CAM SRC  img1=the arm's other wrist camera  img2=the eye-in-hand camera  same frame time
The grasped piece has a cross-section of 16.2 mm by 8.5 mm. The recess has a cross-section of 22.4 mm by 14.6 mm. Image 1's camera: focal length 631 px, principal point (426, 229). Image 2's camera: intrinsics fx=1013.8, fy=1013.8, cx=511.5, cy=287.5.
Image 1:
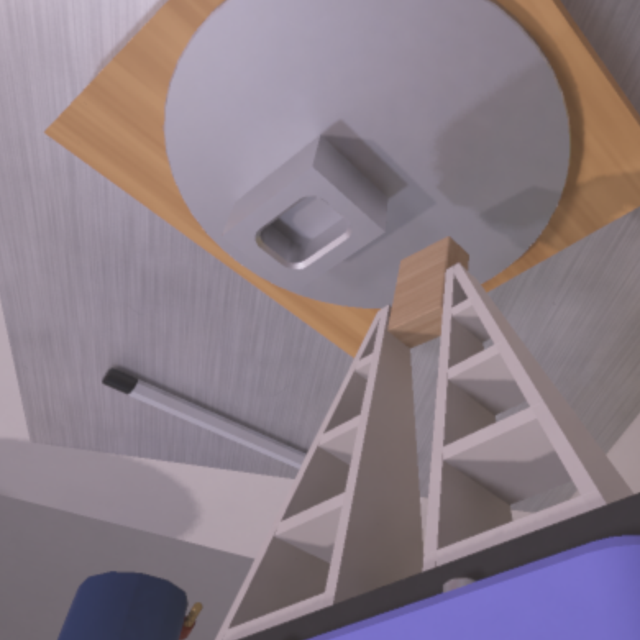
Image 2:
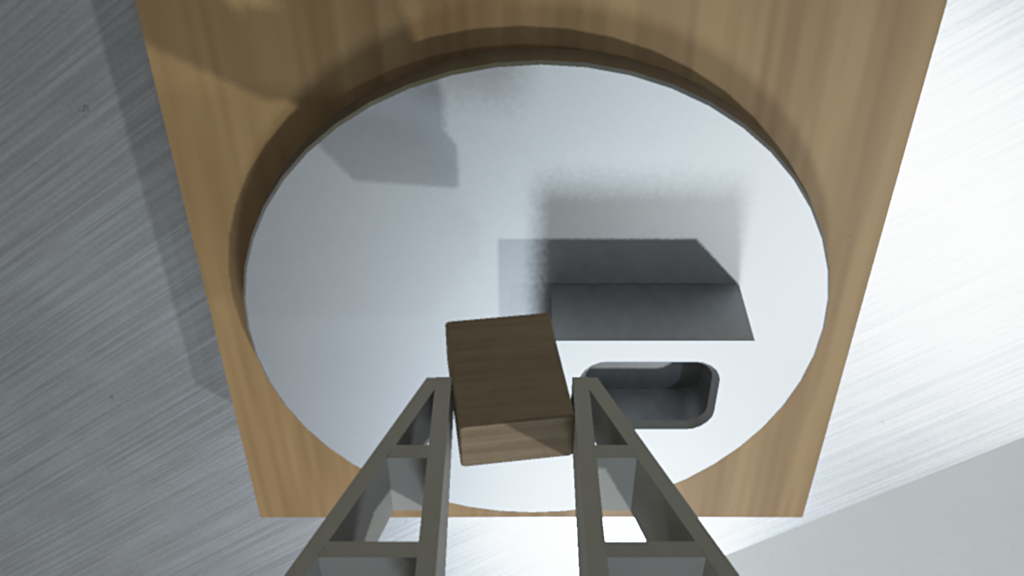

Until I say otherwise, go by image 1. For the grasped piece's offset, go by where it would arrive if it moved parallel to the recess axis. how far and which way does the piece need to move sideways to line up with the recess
34 mm left
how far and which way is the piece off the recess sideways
34 mm right
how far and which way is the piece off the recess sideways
34 mm right
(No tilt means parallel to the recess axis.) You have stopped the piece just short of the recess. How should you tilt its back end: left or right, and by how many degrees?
Right, 5°
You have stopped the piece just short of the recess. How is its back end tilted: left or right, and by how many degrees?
Left, 5°
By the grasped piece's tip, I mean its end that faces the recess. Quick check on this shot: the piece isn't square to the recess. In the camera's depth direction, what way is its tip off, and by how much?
Toward the camera, 6°
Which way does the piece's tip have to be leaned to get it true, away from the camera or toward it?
Away
